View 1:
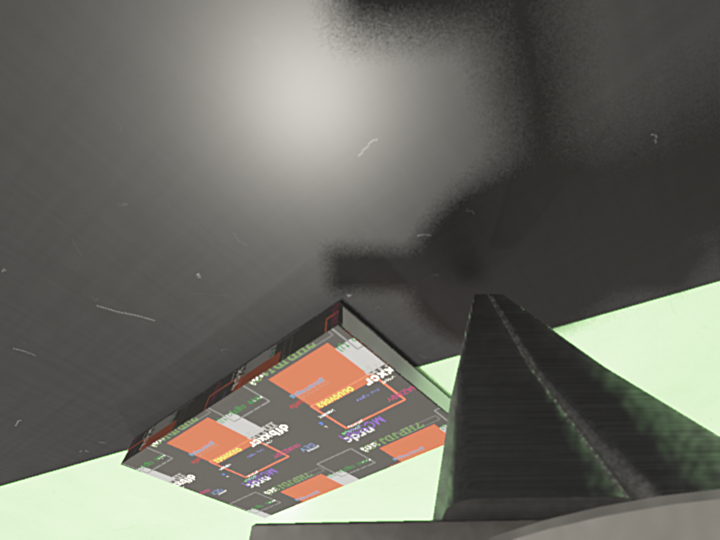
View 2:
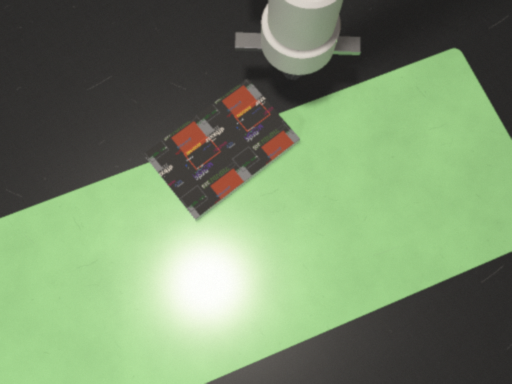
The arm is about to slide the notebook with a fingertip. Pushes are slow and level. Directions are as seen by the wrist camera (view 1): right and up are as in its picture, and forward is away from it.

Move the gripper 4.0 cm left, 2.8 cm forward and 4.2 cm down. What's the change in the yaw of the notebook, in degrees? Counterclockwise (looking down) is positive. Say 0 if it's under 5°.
0
